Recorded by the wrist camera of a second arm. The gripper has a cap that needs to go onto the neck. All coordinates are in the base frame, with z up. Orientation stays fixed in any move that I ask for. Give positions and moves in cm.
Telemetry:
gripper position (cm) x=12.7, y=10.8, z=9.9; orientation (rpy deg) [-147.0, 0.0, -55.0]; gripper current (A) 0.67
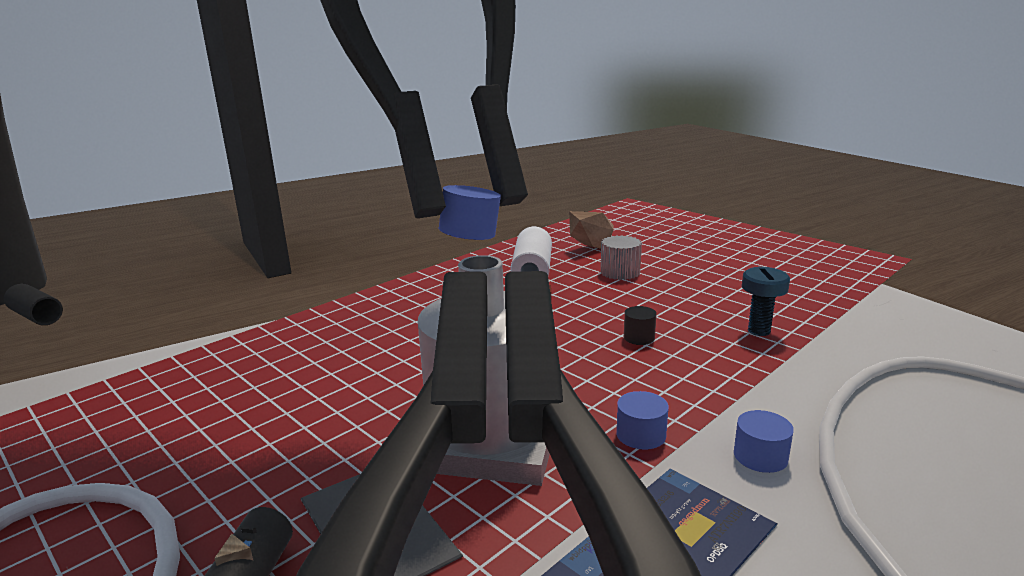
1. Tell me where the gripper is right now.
x=12.7, y=10.8, z=9.9
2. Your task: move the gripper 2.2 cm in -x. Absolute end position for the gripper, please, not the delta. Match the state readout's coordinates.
x=10.5, y=10.8, z=9.9
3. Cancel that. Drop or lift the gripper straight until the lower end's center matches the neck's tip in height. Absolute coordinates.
x=12.7, y=10.8, z=8.6
